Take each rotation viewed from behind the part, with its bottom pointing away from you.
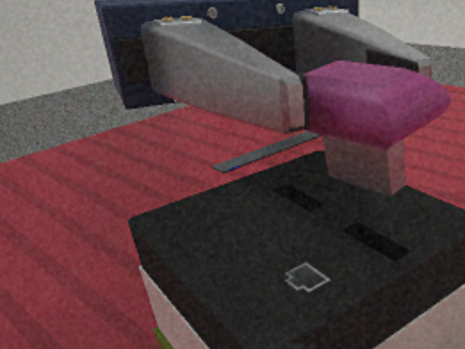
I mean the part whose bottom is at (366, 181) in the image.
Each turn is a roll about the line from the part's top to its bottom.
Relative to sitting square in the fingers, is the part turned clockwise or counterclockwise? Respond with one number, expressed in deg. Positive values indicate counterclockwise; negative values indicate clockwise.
19

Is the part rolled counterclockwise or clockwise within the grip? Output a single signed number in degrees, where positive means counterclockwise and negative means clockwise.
19
